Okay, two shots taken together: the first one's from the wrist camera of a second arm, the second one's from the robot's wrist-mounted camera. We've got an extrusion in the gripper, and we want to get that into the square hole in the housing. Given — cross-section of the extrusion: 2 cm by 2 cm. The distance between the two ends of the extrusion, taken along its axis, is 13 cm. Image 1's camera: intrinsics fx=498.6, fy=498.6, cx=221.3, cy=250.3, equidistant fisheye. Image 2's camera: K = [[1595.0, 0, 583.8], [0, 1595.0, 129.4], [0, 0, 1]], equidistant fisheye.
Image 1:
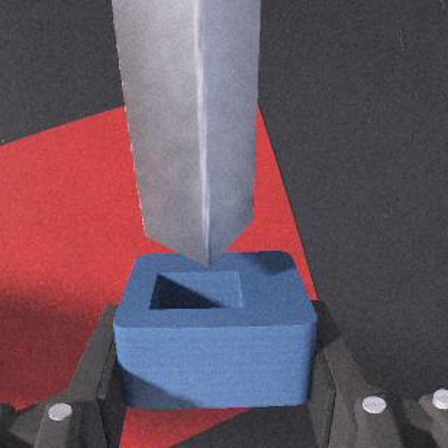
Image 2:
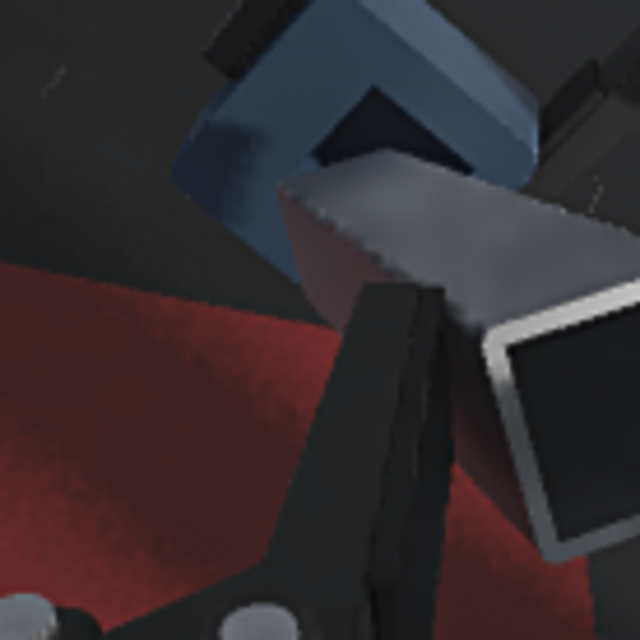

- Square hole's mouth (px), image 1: (197, 288)
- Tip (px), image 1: (199, 225)
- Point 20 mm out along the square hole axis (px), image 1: (194, 211)
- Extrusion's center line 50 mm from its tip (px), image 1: (189, 32)
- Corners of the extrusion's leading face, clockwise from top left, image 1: (142, 234), (190, 190), (255, 217), (209, 268)
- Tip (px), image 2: (350, 225)
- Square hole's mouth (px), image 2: (382, 171)
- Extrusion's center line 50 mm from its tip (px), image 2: (417, 270)
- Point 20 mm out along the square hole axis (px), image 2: (367, 226)
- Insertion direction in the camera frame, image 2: [0.00, -0.39, 0.92]
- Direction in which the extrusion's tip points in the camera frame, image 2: [-0.31, -0.06, 0.95]
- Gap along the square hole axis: 15.2 mm
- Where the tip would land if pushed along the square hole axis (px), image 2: (362, 184)
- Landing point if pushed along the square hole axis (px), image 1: (200, 282)
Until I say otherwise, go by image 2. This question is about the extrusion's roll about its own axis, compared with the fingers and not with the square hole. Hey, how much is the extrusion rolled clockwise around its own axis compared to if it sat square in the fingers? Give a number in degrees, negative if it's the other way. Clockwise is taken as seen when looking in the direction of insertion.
-14
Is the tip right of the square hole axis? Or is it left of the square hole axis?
Left
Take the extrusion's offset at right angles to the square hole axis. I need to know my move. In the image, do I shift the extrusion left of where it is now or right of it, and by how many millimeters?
Right of it, 2.5 mm
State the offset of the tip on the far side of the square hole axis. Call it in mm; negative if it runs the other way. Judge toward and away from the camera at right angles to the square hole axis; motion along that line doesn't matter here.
3.2
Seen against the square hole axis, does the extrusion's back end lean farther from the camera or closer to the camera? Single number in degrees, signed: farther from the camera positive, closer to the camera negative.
-24
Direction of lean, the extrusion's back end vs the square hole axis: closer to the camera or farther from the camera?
Closer
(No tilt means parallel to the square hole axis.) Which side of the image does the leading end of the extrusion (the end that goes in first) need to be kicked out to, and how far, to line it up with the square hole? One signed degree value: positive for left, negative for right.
-11°
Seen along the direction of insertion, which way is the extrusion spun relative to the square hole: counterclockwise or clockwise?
It's spun clockwise.
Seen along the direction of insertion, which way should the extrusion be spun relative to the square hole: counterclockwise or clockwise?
It should be spun counterclockwise.
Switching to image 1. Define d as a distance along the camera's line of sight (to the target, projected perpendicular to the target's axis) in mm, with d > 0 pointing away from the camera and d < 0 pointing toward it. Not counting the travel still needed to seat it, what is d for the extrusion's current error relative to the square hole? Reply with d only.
3.9
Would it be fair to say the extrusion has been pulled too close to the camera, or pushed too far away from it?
pushed
